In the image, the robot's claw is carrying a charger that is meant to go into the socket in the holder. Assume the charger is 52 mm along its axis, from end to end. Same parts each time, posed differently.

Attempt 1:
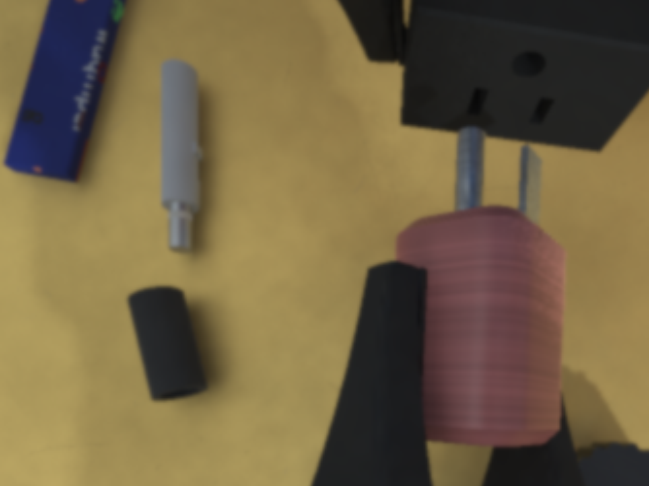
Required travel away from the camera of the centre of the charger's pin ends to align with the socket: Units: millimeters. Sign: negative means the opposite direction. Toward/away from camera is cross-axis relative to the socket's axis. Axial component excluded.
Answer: 1.4
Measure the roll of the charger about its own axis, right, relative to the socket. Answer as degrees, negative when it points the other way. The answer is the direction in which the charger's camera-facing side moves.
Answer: -41
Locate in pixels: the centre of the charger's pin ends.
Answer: [487, 146]

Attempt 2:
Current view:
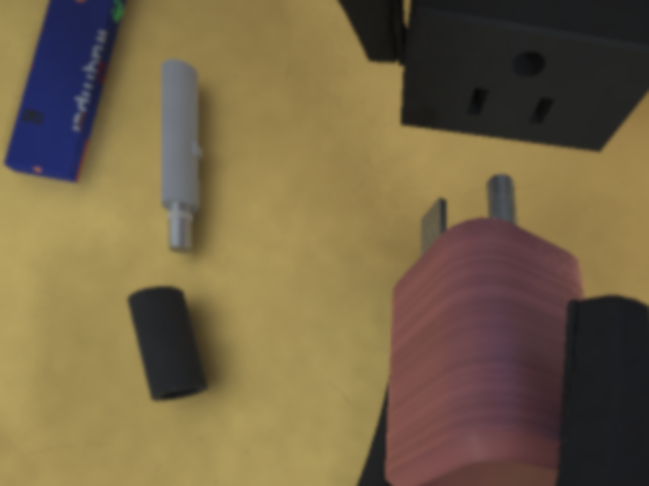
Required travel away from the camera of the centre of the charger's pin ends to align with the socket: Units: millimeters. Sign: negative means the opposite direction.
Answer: -0.5
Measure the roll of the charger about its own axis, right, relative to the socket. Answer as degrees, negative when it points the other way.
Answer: 24
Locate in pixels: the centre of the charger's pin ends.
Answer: [478, 204]

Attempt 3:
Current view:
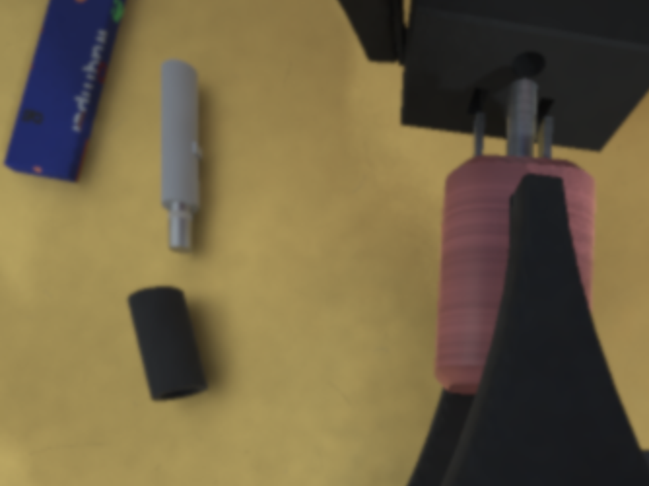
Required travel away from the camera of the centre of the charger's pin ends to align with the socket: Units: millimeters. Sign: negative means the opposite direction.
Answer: -0.3
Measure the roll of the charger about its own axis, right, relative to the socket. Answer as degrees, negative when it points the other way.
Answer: -7
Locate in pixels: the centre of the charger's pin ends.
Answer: [516, 106]

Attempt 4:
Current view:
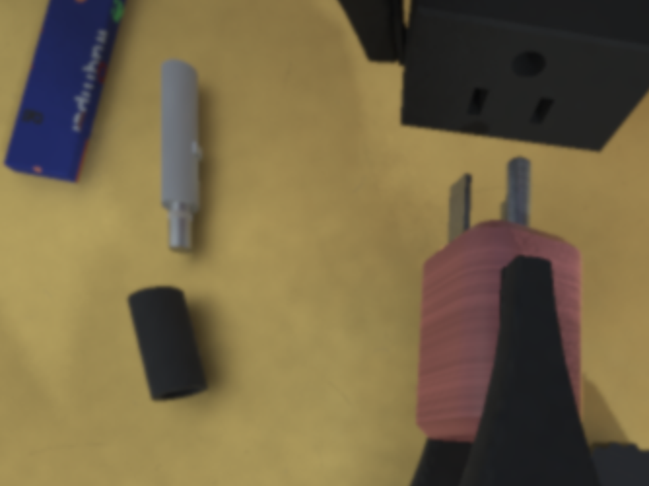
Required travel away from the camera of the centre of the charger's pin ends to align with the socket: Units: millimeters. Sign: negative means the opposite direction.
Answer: -10.2
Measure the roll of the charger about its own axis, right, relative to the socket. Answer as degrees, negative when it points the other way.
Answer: 19
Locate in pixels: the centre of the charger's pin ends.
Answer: [501, 176]

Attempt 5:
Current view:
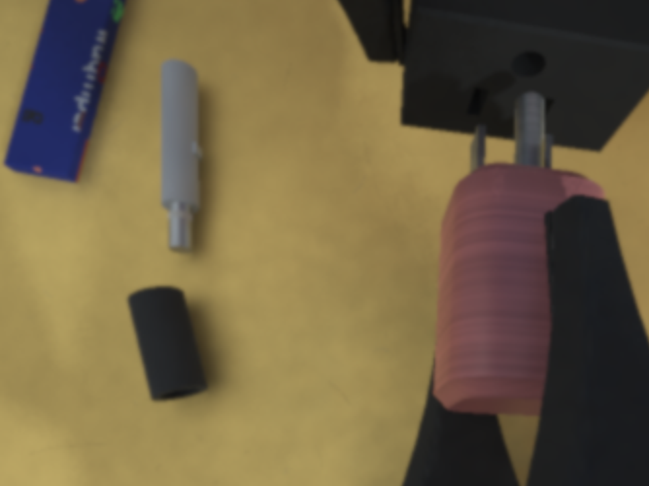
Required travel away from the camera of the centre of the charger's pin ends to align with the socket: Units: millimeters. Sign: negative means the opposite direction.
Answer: -0.1
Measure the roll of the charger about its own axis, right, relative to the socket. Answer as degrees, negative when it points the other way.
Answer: 0
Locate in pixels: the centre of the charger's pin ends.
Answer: [519, 121]

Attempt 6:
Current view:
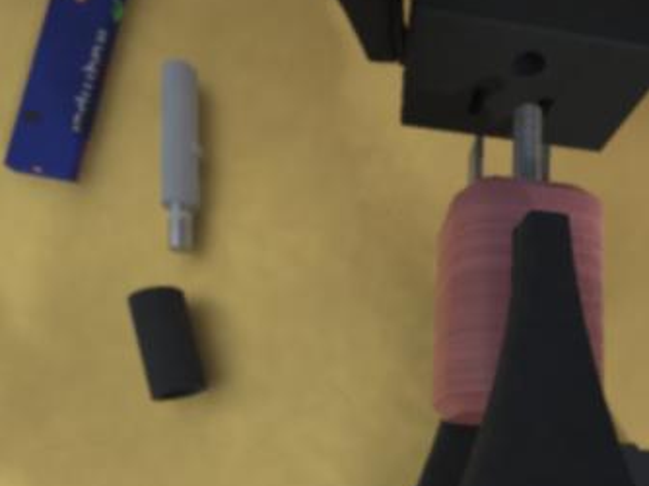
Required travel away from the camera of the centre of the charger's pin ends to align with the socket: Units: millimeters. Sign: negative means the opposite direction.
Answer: 0.0
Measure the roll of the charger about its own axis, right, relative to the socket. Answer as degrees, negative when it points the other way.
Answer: 0
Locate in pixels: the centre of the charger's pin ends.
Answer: [516, 132]

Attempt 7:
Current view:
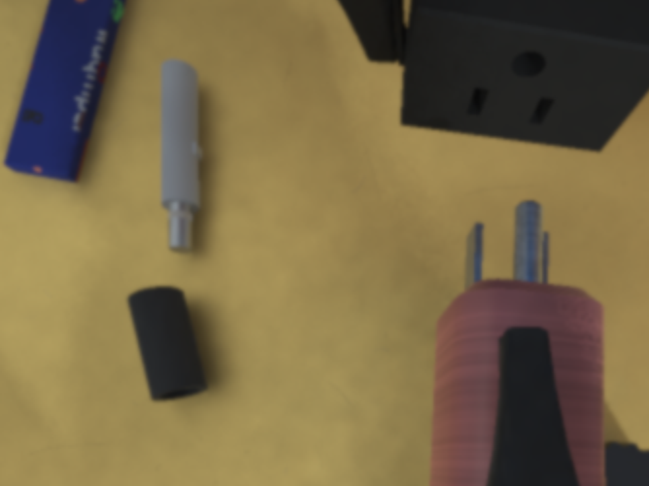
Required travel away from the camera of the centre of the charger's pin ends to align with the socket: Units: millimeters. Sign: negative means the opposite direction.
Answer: -2.5
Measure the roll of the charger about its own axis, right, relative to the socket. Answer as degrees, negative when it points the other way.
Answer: 3
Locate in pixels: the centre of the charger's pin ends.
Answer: [516, 221]

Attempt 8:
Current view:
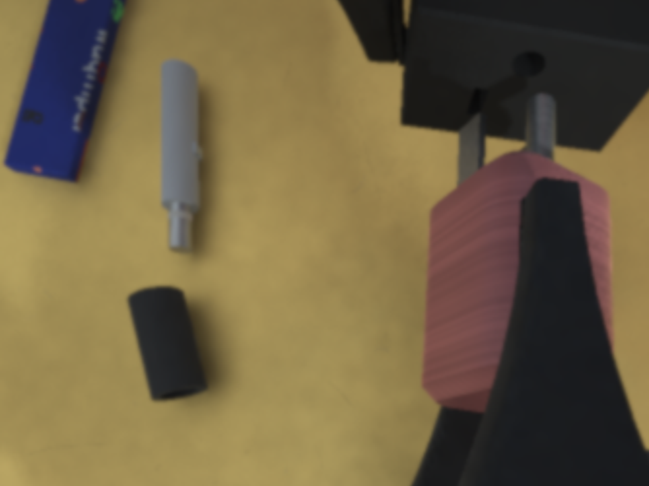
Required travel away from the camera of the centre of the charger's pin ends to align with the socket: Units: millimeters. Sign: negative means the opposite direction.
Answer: -0.4
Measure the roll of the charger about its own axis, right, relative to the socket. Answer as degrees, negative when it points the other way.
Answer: 24
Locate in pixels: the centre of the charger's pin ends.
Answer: [517, 120]
